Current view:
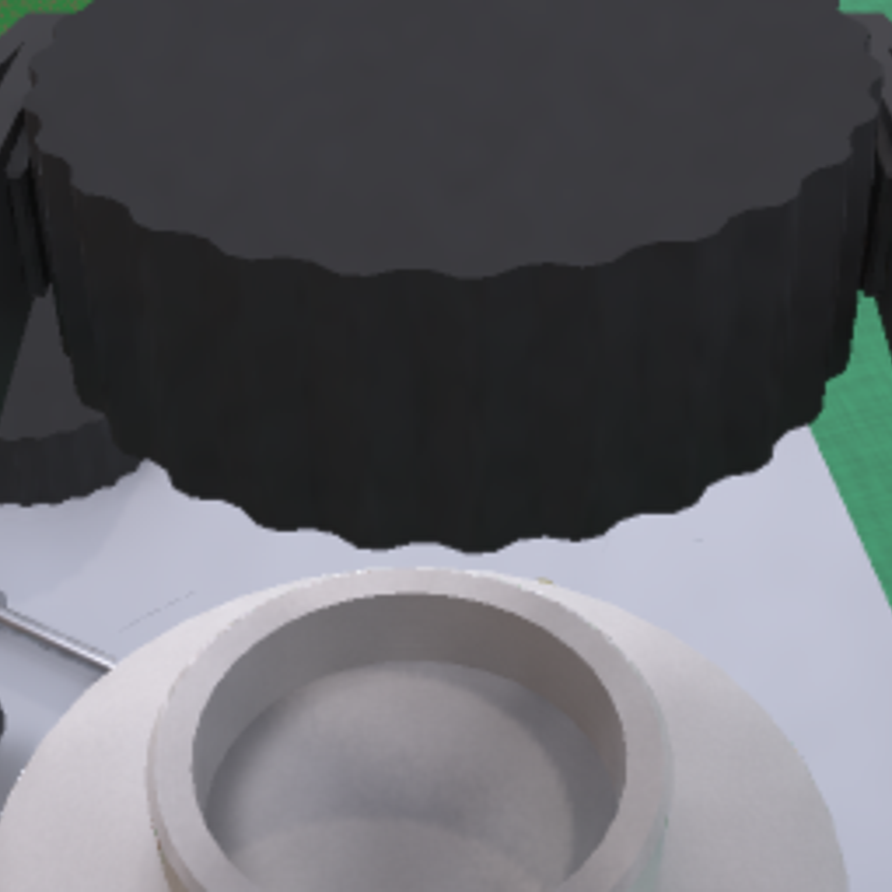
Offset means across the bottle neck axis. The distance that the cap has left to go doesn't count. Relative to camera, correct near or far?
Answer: Far
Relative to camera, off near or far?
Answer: Near
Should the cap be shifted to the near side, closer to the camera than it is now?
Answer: No
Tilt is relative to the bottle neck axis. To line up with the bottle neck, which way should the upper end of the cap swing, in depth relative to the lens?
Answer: Toward the lens
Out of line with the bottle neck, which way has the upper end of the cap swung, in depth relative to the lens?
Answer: Away from the lens
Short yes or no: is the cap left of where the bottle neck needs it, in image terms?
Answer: No
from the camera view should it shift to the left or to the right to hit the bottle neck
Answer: to the left
